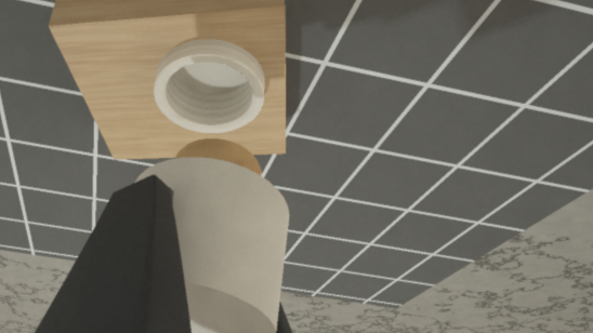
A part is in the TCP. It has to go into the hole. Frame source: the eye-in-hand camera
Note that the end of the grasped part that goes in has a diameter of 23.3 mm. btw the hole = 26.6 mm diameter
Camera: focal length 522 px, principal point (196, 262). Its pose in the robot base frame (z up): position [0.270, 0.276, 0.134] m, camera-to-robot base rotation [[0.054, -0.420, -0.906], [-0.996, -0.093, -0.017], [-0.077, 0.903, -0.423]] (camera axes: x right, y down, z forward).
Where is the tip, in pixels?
(218, 168)
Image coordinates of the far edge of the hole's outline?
(206, 127)
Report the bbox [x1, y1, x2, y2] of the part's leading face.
[177, 138, 259, 194]
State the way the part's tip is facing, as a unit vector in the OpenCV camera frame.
[0.18, -0.86, 0.49]
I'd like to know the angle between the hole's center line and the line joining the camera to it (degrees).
47 degrees
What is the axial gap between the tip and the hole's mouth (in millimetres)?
30.2 mm
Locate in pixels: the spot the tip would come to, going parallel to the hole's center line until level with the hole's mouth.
(224, 81)
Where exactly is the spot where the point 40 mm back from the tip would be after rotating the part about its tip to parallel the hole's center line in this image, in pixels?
(207, 310)
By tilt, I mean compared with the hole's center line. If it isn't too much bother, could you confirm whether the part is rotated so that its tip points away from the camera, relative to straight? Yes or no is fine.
Yes
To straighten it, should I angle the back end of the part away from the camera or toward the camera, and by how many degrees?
Away from the camera, 4 degrees
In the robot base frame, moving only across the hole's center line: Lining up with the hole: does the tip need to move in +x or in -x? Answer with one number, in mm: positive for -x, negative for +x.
7.4
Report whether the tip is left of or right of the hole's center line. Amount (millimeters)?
Right, 4.2 mm
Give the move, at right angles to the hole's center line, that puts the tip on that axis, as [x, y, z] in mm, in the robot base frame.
[-7.4, 4.0, 0.0]
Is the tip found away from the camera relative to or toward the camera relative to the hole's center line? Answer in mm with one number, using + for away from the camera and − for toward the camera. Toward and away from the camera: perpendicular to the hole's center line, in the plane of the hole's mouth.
-7.3
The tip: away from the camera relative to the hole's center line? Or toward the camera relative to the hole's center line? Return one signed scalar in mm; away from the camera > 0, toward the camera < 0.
-7.3
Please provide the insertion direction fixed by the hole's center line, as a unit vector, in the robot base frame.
[0.00, 0.00, -1.00]
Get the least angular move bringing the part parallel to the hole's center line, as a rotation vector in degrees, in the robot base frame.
[6, -4, 0]
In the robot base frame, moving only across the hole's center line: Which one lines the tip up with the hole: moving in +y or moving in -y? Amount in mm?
+y, 4.0 mm
